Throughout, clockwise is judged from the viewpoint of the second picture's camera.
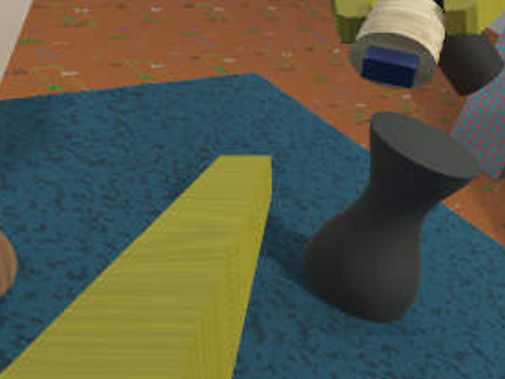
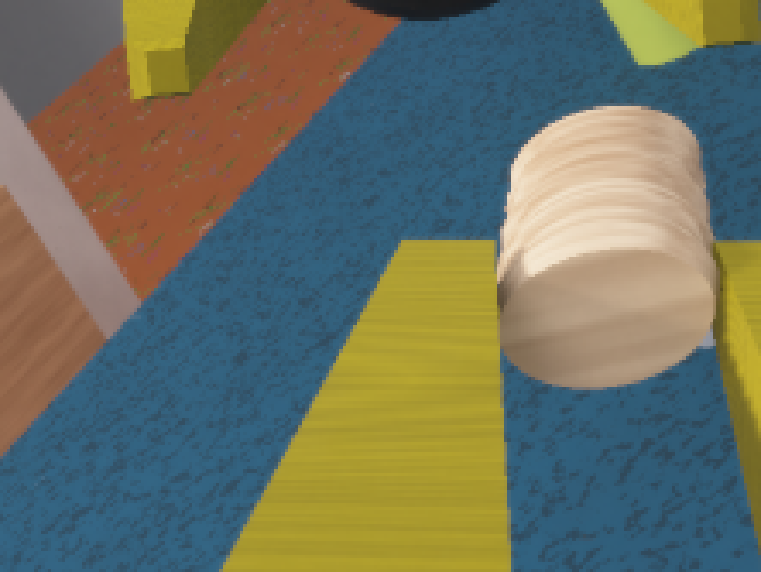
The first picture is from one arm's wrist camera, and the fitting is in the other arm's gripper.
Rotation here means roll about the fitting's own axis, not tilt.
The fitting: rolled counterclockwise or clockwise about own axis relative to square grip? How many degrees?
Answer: 15° counterclockwise
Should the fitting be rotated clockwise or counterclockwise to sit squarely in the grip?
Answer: Clockwise
